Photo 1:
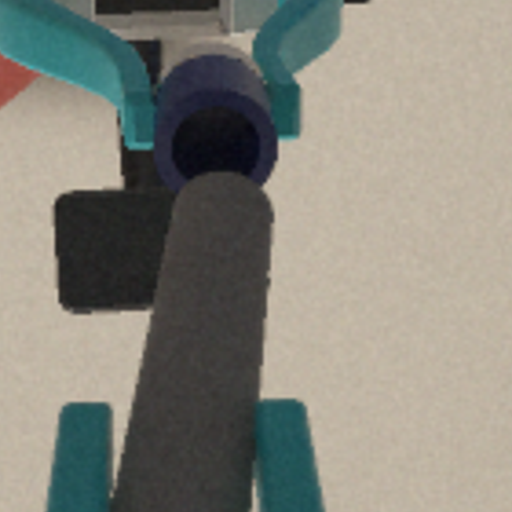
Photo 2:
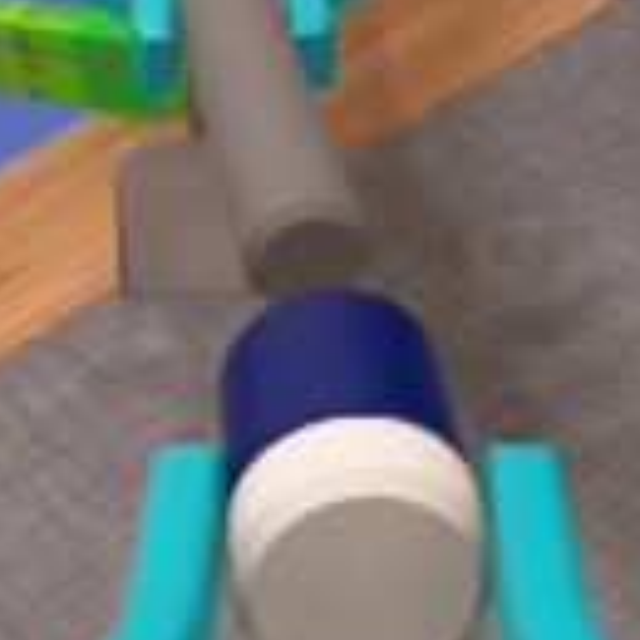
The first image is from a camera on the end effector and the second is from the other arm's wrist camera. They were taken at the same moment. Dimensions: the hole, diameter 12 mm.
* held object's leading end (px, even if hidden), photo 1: (224, 209)
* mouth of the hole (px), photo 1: (215, 149)
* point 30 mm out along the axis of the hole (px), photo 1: (225, 245)
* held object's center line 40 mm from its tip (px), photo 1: (189, 449)
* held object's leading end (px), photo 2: (310, 262)
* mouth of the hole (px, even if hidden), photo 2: (330, 386)
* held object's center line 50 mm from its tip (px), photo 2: (224, 10)
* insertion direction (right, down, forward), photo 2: [0.10, 0.41, -0.91]
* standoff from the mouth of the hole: 22 mm
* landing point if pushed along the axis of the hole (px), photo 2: (333, 397)
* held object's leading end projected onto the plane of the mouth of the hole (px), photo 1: (217, 142)

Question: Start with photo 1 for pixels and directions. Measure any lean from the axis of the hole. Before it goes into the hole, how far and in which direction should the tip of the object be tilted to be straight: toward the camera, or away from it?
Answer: 7.9° away from the camera

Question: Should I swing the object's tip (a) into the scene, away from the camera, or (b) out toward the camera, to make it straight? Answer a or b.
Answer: a

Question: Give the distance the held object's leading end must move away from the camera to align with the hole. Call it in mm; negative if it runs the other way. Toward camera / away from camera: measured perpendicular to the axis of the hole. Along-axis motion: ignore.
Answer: 1

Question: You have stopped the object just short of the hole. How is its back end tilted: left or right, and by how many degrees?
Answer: Left, 7.4°

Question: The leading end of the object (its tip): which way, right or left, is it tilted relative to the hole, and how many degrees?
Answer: Right, 7.4°

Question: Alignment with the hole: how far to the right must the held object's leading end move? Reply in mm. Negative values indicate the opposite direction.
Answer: 0

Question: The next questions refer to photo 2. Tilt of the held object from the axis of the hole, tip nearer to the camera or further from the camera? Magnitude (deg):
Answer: further, 9.3°

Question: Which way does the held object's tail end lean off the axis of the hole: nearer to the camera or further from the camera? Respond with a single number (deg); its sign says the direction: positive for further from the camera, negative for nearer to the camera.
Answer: -9.3
